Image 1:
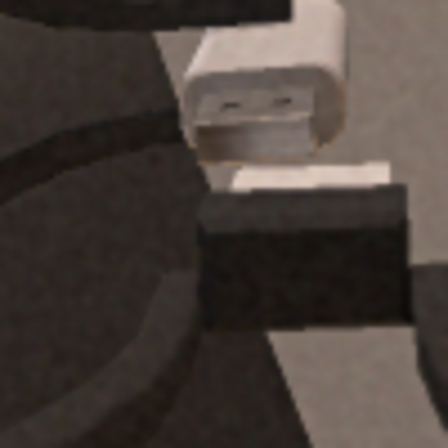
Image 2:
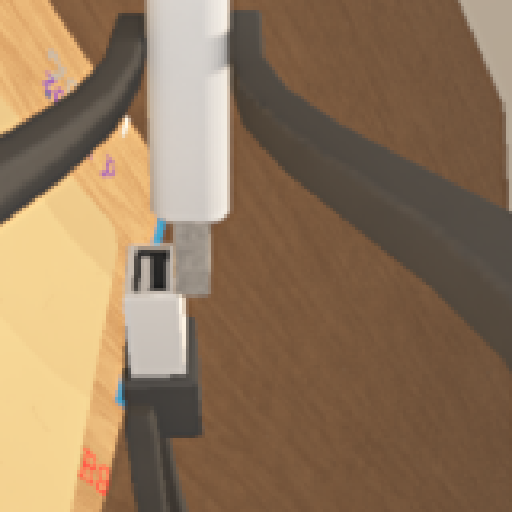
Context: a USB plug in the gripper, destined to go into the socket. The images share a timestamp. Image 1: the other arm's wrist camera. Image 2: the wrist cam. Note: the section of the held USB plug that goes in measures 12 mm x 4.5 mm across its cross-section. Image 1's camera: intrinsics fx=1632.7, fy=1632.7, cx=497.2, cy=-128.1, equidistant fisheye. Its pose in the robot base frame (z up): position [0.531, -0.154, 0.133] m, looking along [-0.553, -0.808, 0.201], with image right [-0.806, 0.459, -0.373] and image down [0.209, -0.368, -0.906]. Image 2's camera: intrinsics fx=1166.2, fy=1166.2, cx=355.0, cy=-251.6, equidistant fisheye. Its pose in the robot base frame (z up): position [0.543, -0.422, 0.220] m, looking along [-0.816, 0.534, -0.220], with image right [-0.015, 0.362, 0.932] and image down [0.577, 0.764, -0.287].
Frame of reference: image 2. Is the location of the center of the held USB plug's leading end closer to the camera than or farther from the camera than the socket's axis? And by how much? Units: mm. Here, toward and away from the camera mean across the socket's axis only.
Closer, 6 mm

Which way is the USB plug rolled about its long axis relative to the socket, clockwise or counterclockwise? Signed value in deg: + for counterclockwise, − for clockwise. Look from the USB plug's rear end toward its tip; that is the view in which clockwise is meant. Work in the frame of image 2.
-2

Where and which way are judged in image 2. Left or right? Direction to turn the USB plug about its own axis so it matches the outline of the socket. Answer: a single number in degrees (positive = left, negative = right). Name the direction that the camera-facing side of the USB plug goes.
-2

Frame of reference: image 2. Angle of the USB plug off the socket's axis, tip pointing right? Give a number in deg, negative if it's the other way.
-3

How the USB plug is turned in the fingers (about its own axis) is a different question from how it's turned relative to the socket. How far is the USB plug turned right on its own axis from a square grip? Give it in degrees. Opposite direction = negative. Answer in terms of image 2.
0

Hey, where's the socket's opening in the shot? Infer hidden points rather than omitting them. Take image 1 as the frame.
(315, 201)

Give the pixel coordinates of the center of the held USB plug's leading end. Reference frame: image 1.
(254, 140)

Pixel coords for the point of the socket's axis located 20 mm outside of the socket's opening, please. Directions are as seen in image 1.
(321, 154)

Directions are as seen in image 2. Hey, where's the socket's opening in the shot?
(151, 269)

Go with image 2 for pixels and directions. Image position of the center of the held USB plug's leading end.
(193, 273)

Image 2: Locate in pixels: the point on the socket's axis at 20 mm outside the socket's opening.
(139, 138)

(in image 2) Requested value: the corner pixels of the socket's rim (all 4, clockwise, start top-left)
(135, 248), (169, 247), (168, 291), (132, 292)

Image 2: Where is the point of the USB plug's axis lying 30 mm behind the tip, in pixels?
(189, 63)

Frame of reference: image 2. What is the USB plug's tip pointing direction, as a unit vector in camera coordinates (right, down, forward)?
[-0.03, 1.00, 0.08]

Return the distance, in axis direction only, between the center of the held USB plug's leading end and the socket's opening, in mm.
2 mm

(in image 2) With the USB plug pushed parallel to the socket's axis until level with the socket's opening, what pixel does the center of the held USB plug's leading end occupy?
(194, 288)

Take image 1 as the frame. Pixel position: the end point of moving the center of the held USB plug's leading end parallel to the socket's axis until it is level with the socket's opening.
(252, 146)
